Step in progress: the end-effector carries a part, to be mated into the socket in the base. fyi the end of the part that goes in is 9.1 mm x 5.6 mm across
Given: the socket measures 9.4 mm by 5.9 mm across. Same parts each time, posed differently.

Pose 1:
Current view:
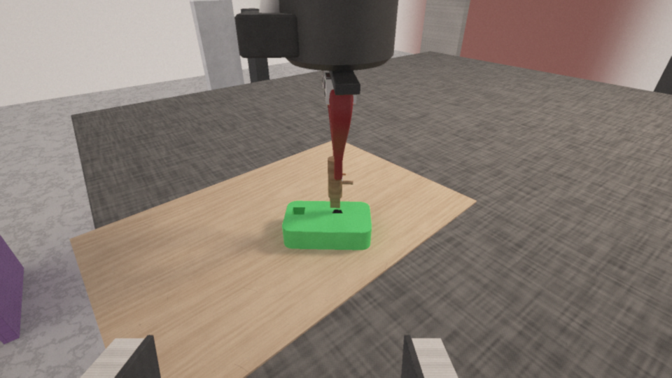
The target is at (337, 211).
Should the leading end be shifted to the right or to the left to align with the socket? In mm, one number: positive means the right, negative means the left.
+2.0
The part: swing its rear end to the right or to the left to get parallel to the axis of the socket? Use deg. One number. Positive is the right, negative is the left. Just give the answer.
0
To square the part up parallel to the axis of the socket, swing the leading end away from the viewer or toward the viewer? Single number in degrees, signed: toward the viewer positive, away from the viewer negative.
0
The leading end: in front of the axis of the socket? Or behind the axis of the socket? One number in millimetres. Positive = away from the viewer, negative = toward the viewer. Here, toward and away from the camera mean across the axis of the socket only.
+0.4

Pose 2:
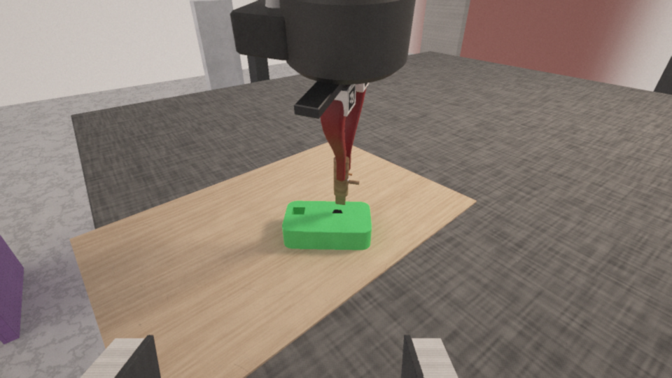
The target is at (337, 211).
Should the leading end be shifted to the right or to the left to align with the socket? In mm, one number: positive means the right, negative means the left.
-2.9
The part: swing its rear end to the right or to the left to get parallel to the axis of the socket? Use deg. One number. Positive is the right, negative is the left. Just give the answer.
0
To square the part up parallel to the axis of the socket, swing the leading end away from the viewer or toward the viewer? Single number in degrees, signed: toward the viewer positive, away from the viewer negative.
+9
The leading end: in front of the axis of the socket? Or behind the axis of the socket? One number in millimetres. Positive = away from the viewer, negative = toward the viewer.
-0.3

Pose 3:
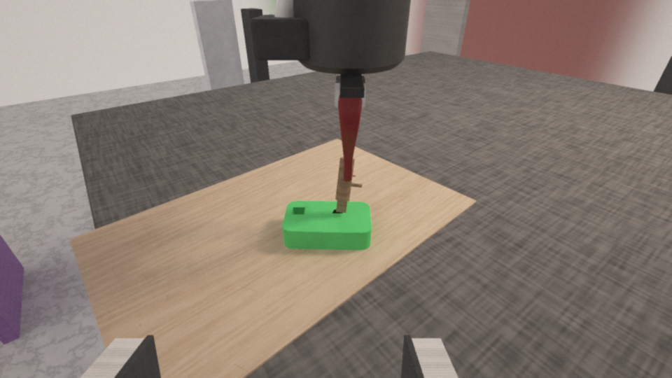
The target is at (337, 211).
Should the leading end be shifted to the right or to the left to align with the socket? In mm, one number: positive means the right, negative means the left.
-3.1
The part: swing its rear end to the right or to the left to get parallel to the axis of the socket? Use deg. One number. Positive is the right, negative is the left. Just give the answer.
-6
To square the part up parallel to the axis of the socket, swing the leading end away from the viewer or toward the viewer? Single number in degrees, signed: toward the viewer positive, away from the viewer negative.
-16
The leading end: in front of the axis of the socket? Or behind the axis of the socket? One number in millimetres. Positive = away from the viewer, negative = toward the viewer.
-5.0

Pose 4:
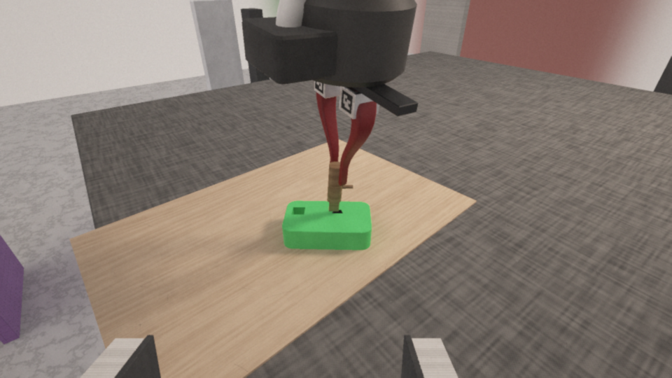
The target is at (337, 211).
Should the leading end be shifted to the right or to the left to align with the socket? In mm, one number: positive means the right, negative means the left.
+3.6
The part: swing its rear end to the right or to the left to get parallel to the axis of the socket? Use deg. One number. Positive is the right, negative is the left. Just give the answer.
-4
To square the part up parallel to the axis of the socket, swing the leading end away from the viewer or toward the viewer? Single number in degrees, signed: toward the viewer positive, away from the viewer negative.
+6
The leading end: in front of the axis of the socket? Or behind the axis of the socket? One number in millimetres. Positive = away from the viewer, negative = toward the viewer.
-1.3

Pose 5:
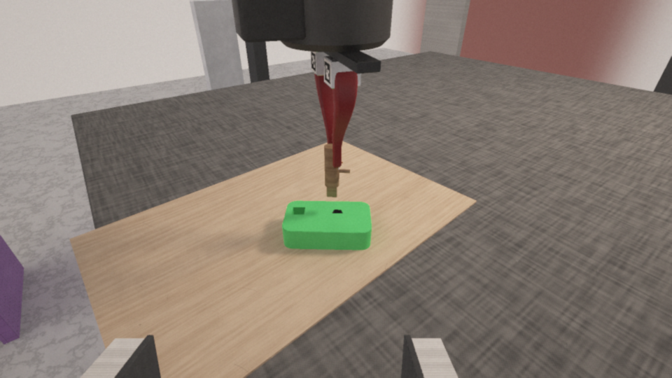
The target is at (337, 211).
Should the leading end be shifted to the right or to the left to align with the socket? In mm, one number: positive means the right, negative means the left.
+4.6
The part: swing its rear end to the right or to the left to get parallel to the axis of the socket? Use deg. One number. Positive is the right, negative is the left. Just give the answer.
0
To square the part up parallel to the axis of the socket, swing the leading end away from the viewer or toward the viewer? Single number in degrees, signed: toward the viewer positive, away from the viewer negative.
0
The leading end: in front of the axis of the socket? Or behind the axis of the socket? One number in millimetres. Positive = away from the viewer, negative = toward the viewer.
+2.4

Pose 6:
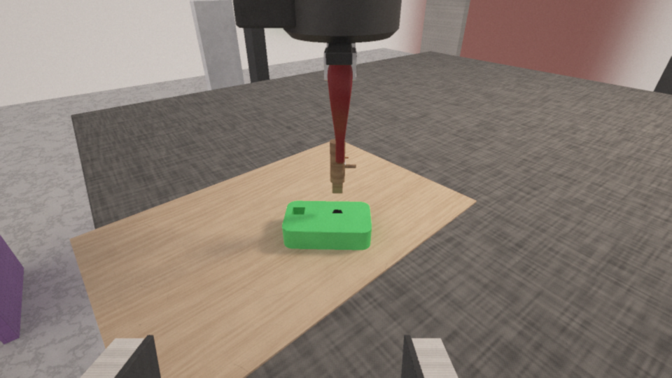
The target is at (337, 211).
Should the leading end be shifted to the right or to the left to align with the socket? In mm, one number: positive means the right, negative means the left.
0.0
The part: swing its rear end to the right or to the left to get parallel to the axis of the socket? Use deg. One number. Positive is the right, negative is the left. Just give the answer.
0
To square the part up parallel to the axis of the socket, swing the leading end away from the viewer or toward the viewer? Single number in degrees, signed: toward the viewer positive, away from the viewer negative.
0
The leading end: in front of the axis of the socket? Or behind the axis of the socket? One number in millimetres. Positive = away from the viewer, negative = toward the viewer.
0.0

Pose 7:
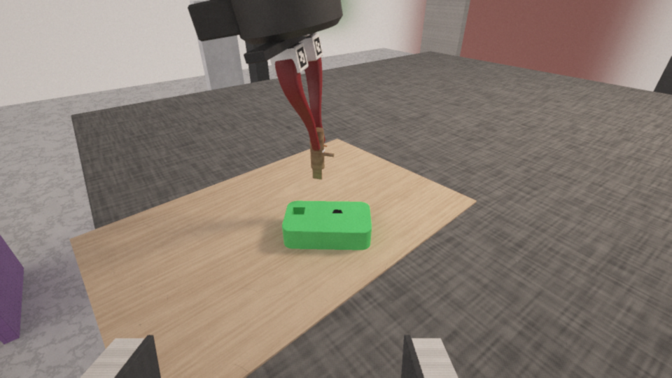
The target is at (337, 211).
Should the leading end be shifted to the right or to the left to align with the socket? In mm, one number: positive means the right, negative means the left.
+17.0
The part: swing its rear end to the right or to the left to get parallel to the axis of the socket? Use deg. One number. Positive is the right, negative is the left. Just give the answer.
0
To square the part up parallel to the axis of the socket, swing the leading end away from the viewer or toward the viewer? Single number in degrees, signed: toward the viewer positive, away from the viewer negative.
0
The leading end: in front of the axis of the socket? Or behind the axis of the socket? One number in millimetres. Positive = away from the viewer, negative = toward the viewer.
+24.2

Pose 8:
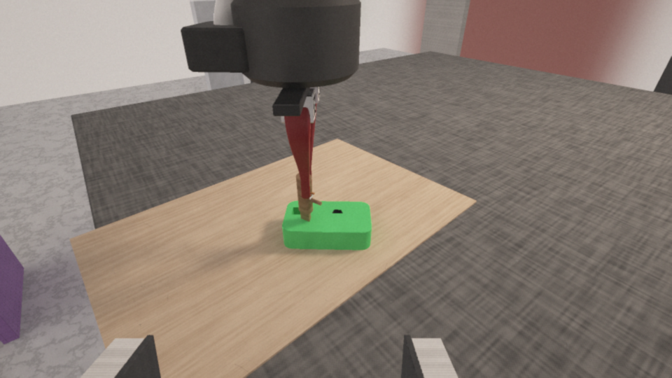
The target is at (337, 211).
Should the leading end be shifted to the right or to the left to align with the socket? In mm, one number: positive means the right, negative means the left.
+27.4
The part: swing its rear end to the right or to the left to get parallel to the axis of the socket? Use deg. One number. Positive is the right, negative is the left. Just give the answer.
0
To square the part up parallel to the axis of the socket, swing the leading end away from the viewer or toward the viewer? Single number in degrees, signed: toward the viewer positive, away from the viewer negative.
+10
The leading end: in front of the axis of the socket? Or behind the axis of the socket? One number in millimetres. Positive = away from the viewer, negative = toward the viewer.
-9.6
